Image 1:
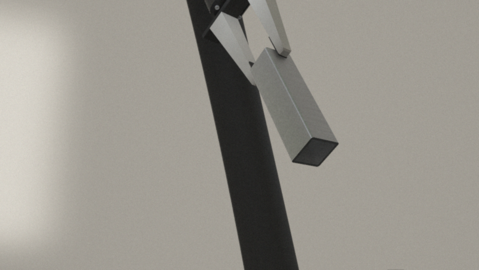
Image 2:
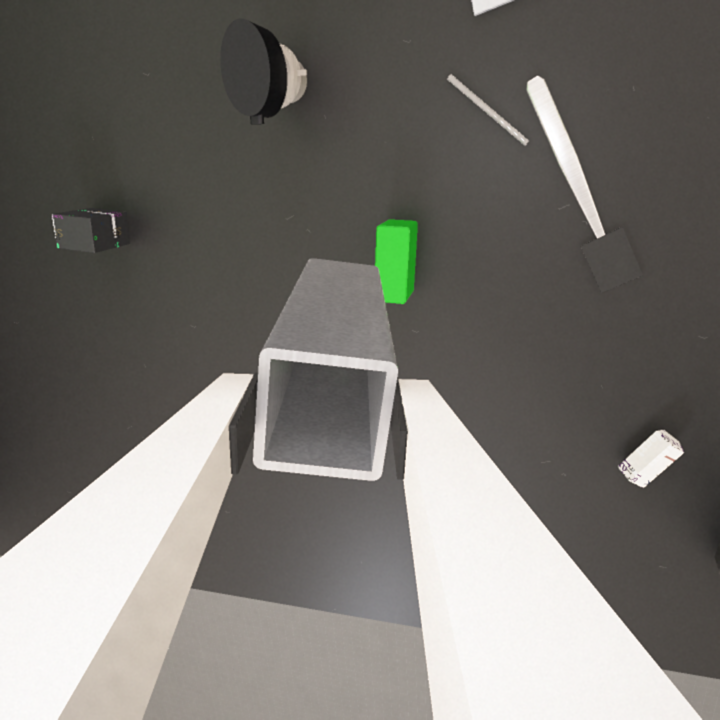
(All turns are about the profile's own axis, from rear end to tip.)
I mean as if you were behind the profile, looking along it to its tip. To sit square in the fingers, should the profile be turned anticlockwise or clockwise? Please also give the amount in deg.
4.9° anticlockwise
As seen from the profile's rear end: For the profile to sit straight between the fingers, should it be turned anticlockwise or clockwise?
anticlockwise
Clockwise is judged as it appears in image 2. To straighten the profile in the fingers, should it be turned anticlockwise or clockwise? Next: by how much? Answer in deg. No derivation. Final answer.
4.9° anticlockwise
